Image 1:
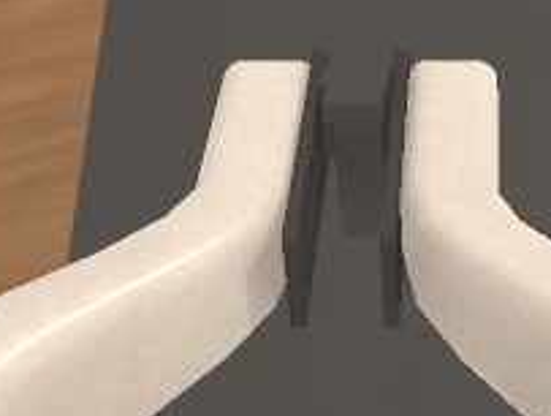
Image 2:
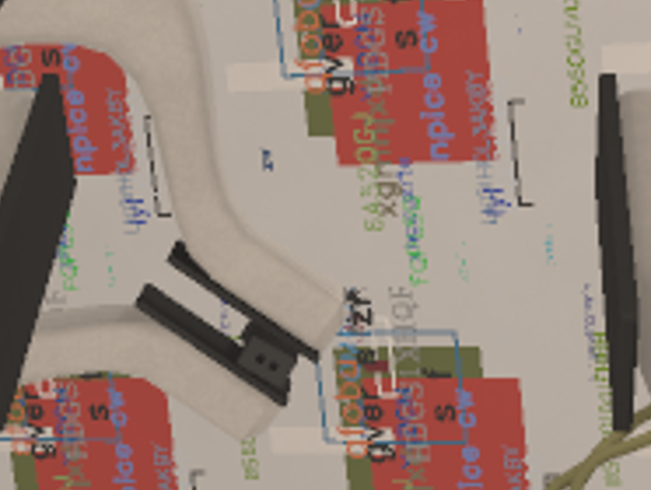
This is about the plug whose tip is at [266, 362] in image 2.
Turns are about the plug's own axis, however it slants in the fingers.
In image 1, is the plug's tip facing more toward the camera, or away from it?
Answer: Away

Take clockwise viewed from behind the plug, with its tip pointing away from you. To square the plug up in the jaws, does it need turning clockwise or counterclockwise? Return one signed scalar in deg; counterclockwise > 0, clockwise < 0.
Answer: 5
